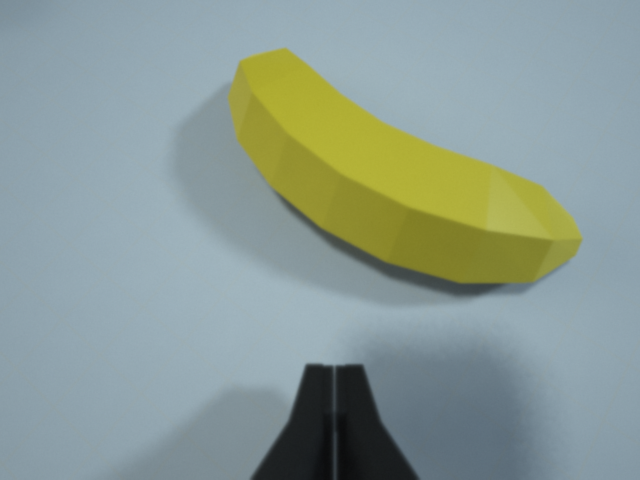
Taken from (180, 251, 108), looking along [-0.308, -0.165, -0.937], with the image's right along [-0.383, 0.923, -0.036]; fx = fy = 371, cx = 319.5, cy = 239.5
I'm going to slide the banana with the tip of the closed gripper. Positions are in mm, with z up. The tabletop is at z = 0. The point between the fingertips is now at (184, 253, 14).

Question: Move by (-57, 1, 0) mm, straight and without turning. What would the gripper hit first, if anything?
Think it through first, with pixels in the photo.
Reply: Path of the gripper's tip: (334, 400) to (412, 194)
Height above the table: 14 mm to 14 mm
After 29 mm, a finger hits the banana at (405, 249).
Answer: The banana
